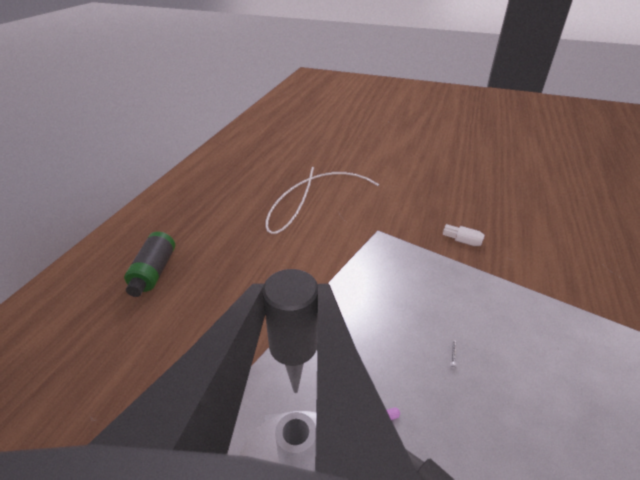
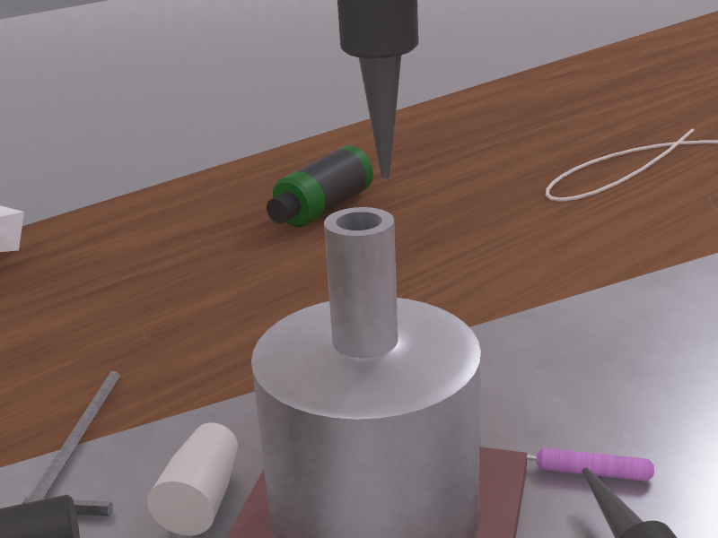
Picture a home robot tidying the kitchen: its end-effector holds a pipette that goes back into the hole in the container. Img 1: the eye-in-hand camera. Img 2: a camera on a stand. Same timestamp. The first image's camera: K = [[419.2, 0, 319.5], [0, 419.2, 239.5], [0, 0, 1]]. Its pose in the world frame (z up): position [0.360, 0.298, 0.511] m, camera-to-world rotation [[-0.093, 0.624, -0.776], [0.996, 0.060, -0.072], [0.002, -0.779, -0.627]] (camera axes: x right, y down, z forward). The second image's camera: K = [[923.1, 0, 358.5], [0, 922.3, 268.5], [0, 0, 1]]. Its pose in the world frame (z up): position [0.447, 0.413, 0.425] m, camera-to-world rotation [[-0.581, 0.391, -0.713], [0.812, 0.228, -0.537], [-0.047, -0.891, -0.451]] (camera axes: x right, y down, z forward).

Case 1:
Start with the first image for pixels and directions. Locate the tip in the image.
(295, 391)

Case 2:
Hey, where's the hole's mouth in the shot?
(295, 431)

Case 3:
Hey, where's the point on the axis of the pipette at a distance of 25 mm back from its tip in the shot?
(294, 360)

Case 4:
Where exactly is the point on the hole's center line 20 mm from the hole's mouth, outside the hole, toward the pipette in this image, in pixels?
(294, 408)

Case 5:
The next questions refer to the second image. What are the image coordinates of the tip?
(385, 177)

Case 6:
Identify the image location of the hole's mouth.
(359, 221)

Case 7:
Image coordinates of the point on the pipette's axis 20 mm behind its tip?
(382, 107)

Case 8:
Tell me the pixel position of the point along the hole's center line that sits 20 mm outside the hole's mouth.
(355, 149)

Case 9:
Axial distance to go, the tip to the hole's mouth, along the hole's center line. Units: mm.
6.5 mm

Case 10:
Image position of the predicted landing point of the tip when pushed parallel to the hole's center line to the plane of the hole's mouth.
(386, 199)

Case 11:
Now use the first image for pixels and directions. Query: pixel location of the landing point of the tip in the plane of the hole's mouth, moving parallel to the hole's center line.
(296, 398)

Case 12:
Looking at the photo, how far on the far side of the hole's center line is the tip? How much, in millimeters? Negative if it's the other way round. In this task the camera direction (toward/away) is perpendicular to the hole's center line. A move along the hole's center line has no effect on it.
+16.0

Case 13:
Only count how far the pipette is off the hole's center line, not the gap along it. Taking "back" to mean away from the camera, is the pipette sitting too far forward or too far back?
too far back

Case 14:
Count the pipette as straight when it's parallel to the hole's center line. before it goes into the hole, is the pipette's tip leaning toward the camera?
no

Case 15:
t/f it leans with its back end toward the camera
true

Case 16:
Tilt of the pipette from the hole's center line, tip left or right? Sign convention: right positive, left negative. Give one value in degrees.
0

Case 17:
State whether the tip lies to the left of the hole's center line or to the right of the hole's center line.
Right

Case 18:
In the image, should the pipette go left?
Yes

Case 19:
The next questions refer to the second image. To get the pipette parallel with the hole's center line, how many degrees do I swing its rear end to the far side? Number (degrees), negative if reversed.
+2

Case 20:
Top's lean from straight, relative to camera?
2° toward the camera.
